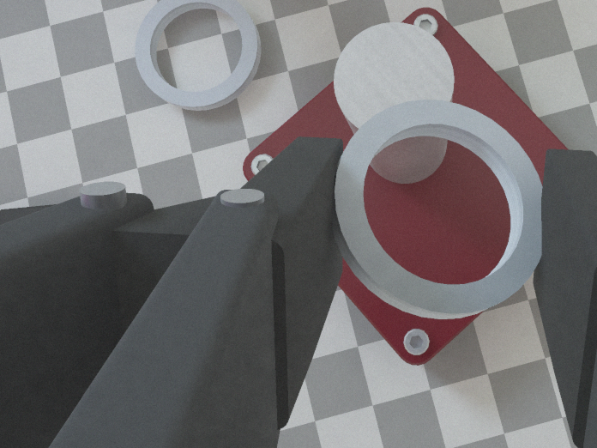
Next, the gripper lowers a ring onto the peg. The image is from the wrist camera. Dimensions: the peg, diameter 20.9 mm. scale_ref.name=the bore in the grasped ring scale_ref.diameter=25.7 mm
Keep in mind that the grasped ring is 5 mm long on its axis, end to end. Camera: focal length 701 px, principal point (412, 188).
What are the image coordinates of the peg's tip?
(393, 80)

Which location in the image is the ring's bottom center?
(435, 210)

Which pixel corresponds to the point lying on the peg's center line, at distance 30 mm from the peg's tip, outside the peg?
(381, 14)

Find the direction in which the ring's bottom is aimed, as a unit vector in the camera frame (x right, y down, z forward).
[-0.30, 0.35, 0.89]

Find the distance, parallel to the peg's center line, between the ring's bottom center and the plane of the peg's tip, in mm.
8.2 mm

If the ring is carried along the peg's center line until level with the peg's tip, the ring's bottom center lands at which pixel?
(435, 215)

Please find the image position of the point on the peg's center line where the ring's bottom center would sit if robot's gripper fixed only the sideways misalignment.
(391, 65)

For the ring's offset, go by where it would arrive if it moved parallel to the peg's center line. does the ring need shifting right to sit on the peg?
no

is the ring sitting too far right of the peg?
yes

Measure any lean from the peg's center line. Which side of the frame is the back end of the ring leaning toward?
Right

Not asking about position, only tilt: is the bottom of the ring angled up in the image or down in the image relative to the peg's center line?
Down

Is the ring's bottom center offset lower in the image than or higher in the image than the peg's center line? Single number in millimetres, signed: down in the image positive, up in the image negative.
23.6

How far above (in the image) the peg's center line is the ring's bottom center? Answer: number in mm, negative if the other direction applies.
-23.6

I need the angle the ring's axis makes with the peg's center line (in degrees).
23

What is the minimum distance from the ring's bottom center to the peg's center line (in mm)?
24.6
